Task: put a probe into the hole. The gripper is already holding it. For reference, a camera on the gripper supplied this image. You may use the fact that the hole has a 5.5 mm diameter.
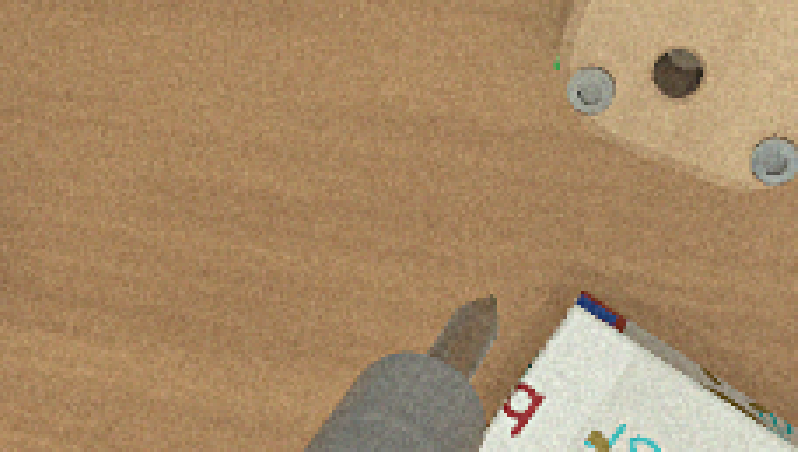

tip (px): (492, 298)
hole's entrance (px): (677, 74)
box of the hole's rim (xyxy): [652, 50, 702, 99]
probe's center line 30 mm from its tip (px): (404, 435)
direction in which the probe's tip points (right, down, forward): [0.35, -0.41, 0.84]
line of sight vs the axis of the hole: 12°

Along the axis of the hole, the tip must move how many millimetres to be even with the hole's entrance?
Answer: Hard to tell when looking along the axis: roughly 39 to 60 mm. A look from the side would help.
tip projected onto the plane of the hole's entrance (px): (560, 183)

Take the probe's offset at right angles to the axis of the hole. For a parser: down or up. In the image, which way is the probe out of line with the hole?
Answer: down

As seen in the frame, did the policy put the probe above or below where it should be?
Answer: Below

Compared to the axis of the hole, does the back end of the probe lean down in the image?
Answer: yes

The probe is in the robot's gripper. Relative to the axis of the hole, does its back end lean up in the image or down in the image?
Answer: down
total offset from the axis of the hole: 18.1 mm
